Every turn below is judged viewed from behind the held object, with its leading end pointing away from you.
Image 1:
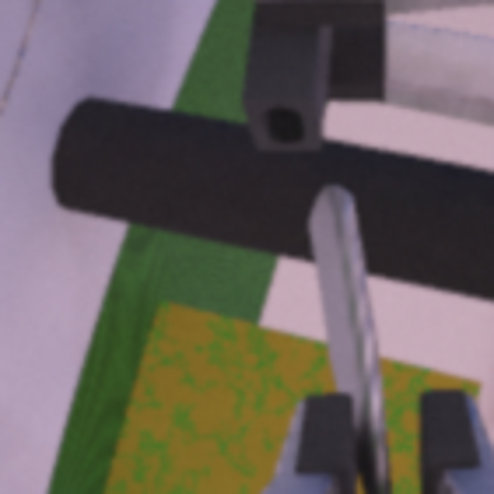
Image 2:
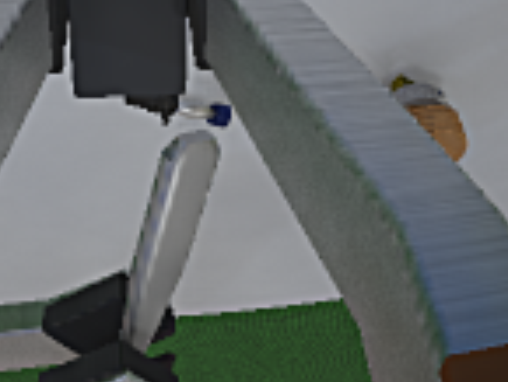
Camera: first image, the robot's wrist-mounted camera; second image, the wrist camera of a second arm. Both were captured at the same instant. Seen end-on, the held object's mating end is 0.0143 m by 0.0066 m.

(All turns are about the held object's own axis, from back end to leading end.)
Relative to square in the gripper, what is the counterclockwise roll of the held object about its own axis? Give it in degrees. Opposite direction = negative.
-28
